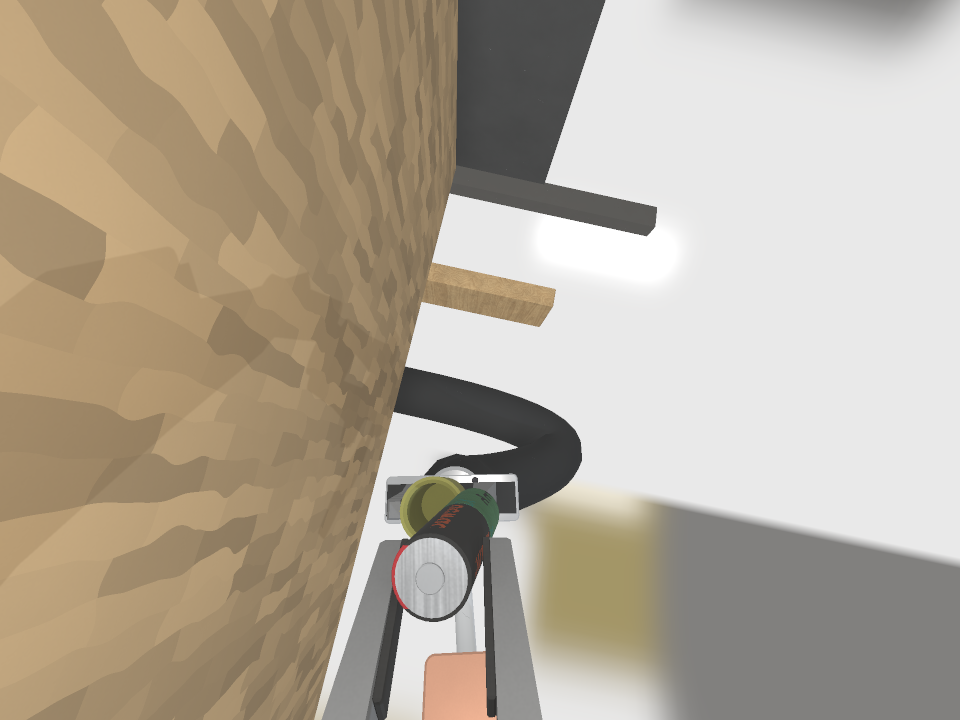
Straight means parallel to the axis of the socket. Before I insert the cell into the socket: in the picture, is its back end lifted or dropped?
Dropped

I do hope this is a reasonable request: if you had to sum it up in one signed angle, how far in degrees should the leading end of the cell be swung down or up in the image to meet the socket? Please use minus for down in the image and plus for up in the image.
-8°

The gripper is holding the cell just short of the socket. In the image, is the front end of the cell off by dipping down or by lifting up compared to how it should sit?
up

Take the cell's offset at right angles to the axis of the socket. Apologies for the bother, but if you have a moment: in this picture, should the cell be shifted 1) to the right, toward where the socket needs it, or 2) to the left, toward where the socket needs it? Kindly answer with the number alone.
2

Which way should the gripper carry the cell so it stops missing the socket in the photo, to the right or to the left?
It should carry it to the left.

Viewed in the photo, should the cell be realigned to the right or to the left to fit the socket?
Left

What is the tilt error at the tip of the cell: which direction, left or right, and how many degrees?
Right, 8°

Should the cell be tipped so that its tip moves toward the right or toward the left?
Its tip should move toward the left.

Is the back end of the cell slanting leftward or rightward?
It slants leftward.

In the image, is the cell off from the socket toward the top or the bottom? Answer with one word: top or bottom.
bottom

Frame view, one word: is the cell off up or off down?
down
